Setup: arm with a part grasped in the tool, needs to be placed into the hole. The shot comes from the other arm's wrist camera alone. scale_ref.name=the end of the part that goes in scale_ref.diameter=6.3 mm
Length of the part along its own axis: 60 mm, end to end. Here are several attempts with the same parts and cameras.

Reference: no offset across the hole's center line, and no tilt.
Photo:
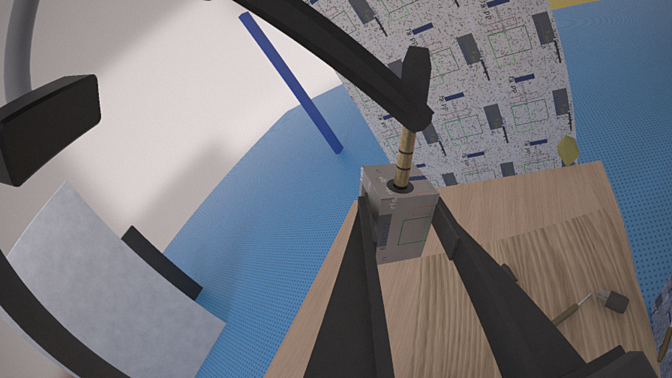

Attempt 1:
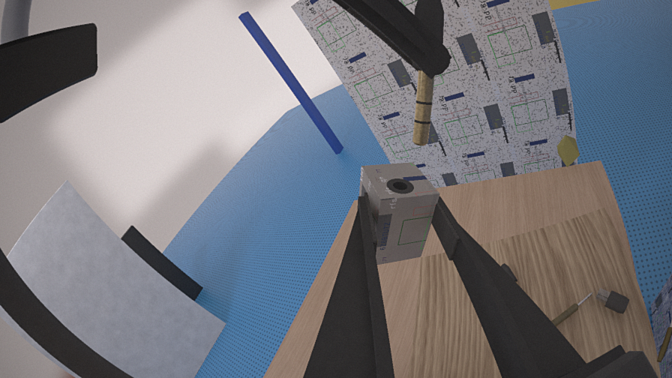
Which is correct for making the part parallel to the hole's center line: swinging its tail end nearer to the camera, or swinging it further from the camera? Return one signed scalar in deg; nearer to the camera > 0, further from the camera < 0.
7.3
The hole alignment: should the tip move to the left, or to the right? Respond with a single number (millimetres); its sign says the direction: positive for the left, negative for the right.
5.2
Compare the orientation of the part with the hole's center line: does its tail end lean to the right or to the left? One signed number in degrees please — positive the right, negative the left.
-2.6
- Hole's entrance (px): (400, 185)
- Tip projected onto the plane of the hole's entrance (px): (410, 191)

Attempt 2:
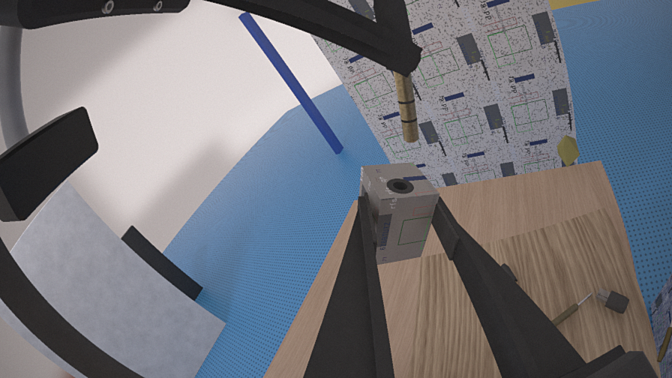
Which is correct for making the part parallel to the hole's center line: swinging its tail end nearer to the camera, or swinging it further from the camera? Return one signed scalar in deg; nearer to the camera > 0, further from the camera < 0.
-4.8
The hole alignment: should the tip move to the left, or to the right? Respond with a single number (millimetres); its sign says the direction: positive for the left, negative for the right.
1.6
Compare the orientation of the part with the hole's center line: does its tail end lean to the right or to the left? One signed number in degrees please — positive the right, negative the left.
-13.8
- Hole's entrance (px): (400, 185)
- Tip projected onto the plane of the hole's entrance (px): (403, 189)

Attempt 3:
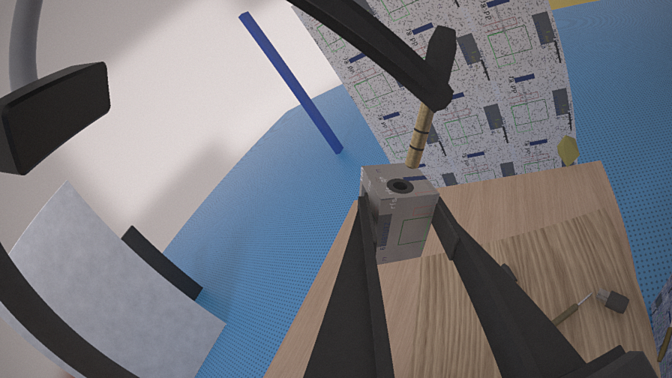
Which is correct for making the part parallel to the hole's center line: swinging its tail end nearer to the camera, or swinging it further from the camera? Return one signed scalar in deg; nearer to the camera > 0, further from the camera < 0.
4.4
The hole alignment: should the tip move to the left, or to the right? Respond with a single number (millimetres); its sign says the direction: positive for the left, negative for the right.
3.2
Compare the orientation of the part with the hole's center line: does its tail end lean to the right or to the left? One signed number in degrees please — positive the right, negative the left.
6.3
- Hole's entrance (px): (400, 185)
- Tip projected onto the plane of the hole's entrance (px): (407, 186)

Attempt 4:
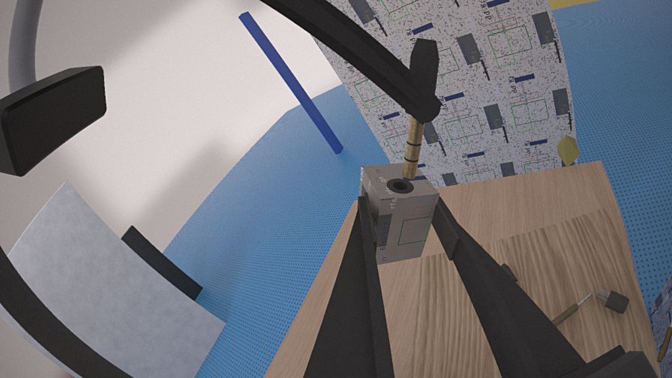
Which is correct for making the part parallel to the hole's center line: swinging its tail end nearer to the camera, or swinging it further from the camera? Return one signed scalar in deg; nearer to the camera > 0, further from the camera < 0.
0.4
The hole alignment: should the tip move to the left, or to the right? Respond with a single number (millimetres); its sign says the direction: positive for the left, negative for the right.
2.9
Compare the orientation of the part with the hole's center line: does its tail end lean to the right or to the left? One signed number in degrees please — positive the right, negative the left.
-0.2
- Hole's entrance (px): (400, 185)
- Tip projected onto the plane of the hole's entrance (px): (406, 184)

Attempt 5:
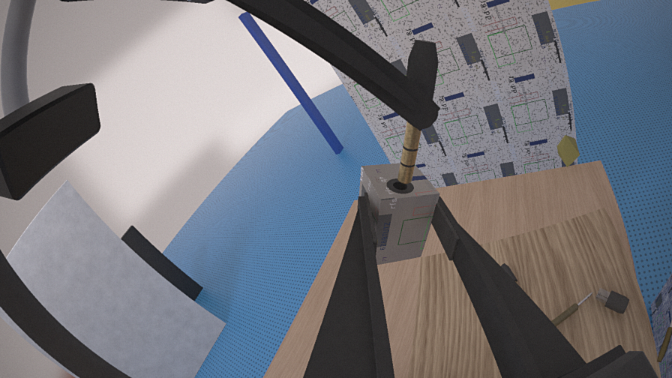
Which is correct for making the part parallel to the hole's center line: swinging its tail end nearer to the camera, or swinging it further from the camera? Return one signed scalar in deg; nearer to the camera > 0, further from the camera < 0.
-2.3
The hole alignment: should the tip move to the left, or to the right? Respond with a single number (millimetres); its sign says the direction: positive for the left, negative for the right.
1.4
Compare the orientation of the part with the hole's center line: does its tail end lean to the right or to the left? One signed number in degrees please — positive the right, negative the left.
0.8
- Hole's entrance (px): (400, 185)
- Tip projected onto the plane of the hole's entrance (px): (403, 187)

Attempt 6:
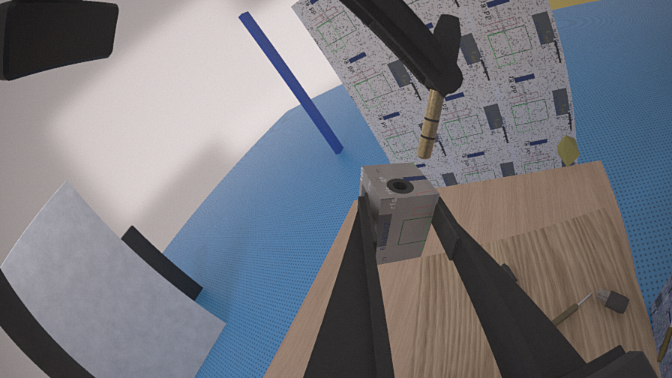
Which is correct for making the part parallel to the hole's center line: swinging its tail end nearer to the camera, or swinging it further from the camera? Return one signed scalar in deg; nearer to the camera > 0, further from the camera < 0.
7.1
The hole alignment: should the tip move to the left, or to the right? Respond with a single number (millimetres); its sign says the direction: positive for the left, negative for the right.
7.7
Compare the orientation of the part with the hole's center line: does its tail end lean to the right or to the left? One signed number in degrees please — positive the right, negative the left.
3.0
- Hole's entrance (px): (400, 185)
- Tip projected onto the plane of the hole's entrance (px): (417, 187)

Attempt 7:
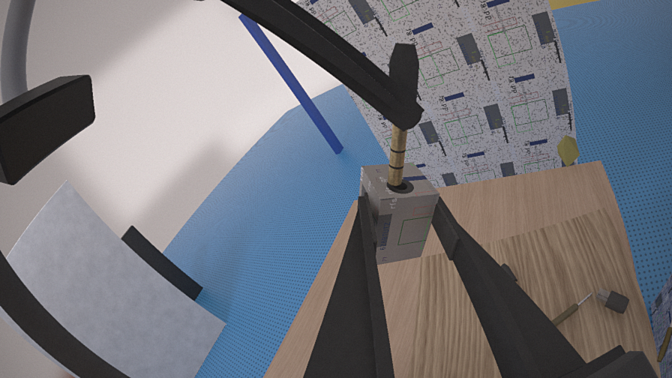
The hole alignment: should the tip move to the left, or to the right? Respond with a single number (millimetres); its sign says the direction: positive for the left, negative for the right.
-2.8
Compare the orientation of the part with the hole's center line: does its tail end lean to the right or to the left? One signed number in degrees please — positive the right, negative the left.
-2.1
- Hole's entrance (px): (400, 185)
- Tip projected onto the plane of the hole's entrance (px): (394, 185)
